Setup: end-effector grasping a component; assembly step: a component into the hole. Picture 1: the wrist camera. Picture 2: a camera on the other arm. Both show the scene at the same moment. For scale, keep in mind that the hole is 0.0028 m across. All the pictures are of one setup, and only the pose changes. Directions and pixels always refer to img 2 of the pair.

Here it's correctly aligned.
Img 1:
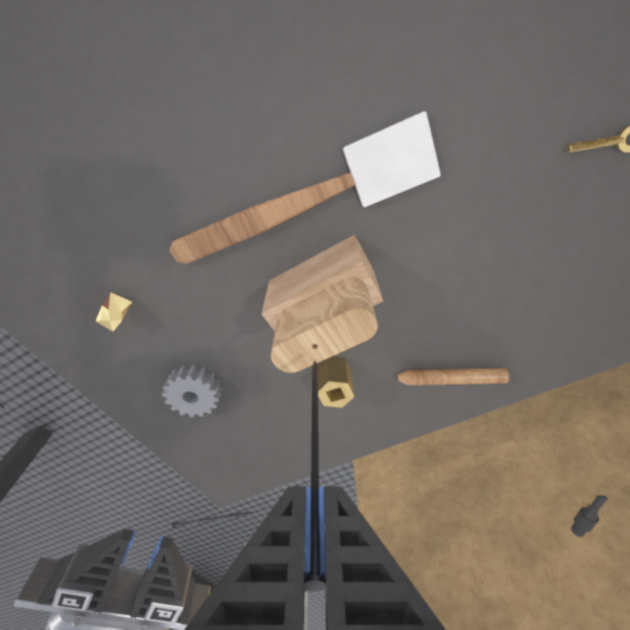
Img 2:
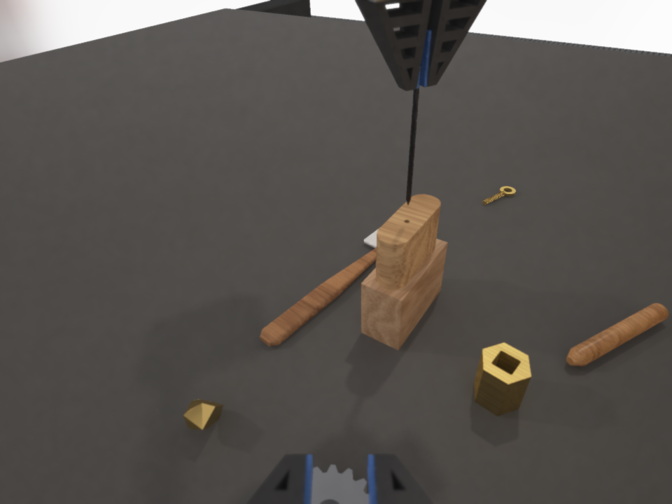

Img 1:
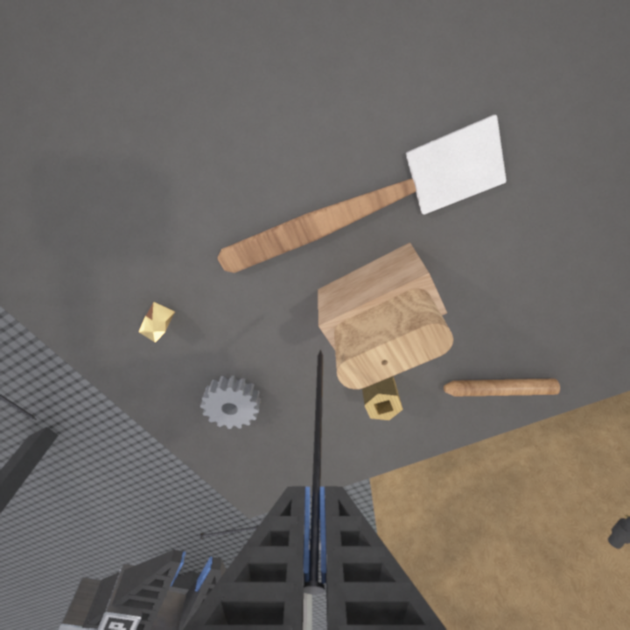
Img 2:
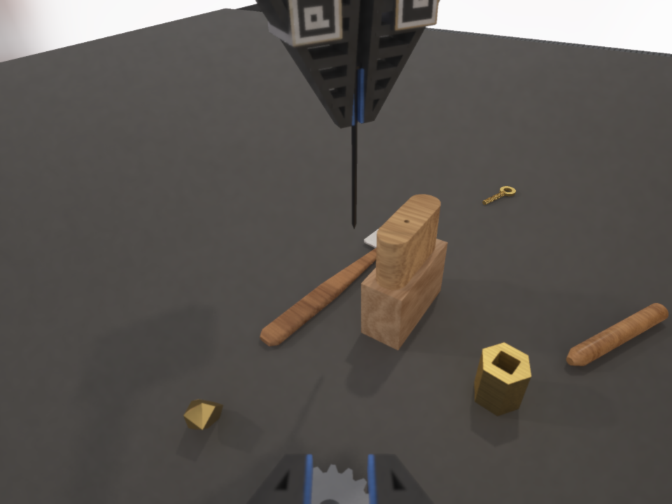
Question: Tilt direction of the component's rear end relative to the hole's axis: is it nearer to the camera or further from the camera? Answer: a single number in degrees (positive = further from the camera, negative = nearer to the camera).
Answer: -6
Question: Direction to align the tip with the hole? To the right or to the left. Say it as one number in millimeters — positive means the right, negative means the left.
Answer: 26
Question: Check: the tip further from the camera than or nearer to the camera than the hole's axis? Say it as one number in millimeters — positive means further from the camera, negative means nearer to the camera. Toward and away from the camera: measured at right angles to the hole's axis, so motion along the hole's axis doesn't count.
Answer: -8
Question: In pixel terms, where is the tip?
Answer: [354, 228]
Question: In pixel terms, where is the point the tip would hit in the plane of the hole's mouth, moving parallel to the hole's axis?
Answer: [354, 229]
